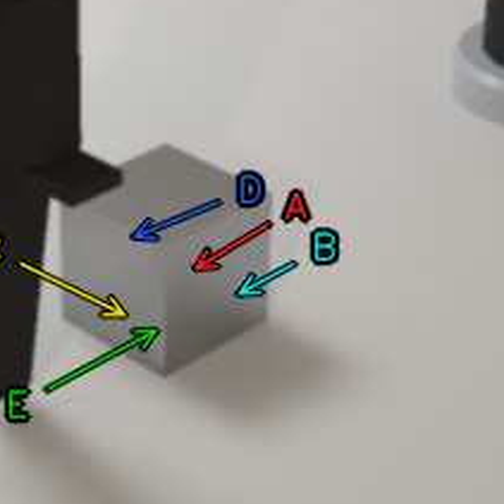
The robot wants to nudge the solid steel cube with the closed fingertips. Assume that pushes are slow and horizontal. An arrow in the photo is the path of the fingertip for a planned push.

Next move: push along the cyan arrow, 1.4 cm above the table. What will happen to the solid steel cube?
It slides, and turns clockwise by about 20° (seen from above).
